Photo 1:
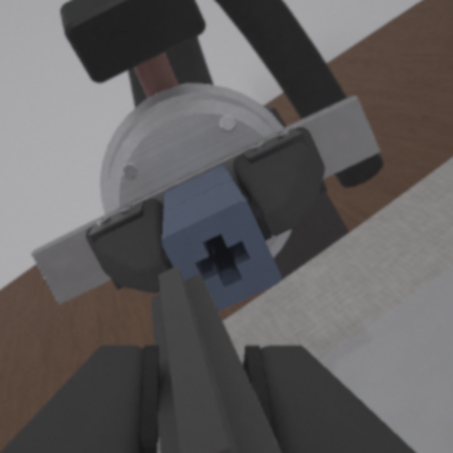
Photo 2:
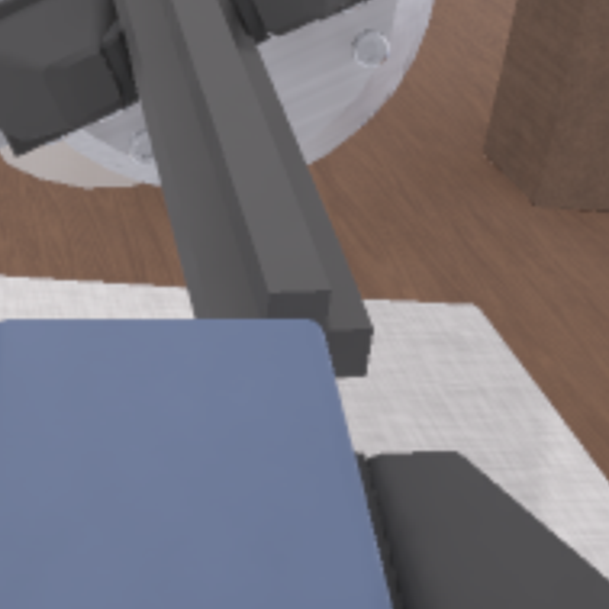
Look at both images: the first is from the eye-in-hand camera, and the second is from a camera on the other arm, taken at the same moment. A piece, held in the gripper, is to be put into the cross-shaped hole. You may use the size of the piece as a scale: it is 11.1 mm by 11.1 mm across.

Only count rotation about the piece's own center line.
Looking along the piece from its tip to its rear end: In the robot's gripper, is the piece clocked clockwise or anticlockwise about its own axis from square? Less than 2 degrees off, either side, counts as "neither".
Clockwise
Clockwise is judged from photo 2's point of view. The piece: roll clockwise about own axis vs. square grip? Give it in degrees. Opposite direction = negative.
27
